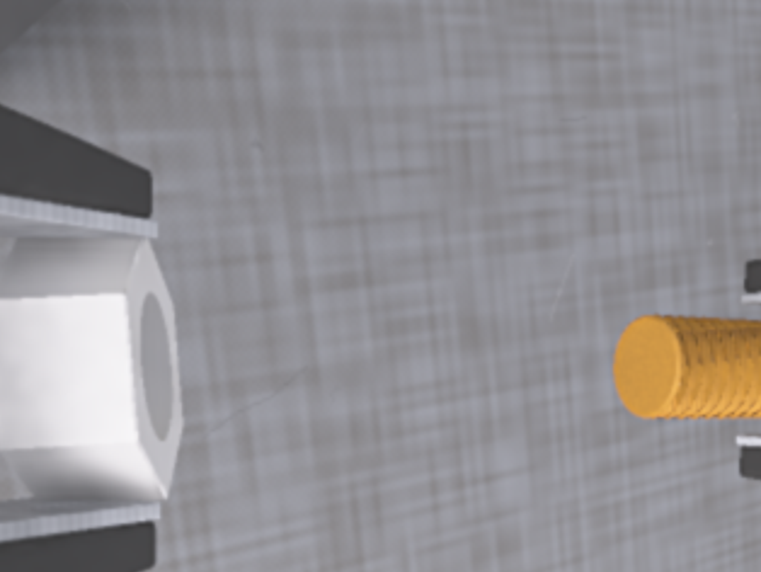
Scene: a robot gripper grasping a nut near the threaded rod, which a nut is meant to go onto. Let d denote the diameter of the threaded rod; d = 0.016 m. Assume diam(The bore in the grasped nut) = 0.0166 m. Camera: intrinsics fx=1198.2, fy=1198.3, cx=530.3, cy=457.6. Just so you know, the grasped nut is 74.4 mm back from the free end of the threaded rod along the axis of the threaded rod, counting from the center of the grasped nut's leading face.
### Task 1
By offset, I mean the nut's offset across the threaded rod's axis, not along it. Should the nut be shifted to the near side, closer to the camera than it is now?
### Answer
No
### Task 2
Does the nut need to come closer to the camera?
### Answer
No.
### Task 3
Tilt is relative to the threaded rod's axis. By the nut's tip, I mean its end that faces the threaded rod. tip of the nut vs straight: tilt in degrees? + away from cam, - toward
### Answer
-29°
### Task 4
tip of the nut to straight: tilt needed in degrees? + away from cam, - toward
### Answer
+29°
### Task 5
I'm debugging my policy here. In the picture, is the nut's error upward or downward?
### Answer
Downward
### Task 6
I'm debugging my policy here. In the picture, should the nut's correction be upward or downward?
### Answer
Upward
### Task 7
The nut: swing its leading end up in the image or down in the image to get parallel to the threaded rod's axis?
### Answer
Down
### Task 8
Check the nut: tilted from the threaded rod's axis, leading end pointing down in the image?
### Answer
No
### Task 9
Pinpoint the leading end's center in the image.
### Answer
(157, 366)
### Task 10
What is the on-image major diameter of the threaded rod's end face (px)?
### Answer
97
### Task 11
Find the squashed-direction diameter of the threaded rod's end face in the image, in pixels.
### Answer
62
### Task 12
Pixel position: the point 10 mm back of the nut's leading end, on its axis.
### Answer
(64, 371)
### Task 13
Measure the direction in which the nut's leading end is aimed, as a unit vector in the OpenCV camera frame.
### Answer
[0.99, -0.06, 0.10]
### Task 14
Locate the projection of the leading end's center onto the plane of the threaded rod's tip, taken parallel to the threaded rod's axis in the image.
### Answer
(665, 376)
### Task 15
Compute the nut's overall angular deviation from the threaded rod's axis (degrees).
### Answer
29
